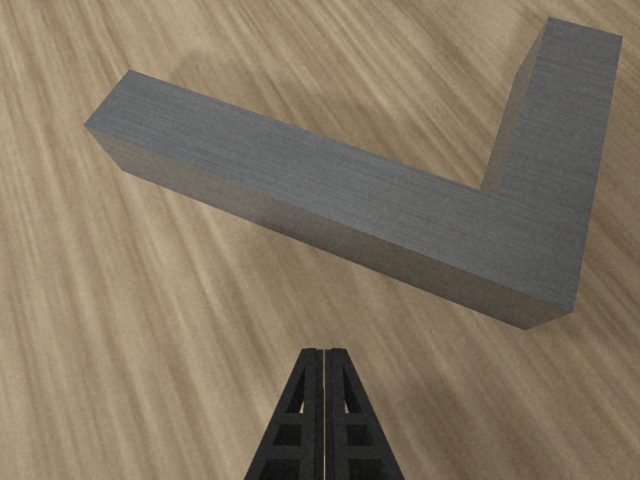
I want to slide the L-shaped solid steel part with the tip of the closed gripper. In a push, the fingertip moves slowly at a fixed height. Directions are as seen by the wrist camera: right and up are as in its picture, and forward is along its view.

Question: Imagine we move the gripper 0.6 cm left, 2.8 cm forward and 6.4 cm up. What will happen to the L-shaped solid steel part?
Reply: It slides, and turns clockwise by about 20° (seen from above).
